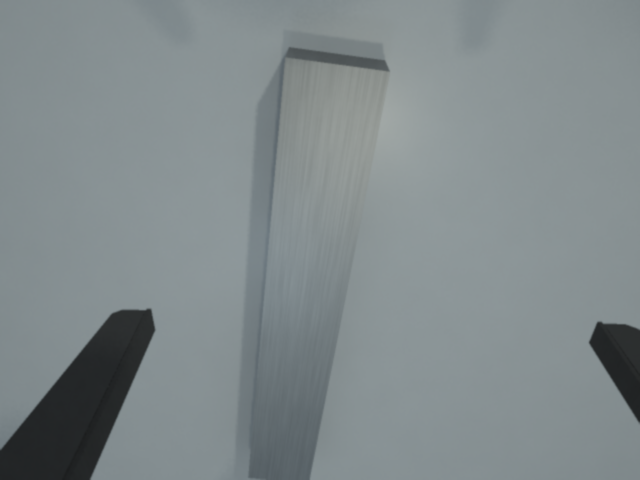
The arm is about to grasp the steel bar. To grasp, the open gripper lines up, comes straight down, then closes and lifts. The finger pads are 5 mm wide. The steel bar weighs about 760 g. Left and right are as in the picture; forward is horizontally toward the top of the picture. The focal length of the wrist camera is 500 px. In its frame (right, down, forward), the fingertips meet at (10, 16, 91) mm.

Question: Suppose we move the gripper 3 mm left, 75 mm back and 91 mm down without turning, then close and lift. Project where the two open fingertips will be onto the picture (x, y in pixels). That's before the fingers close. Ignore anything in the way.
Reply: (243, 313) and (436, 318)

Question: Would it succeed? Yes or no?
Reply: Yes

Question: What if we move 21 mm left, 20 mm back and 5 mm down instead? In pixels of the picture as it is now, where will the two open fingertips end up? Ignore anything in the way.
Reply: (78, 375) and (455, 386)

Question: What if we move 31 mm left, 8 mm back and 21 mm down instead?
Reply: (52, 281) and (404, 291)

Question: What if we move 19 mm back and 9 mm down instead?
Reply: (181, 359) and (548, 370)

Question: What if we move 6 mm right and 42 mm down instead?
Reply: (225, 210) and (541, 219)
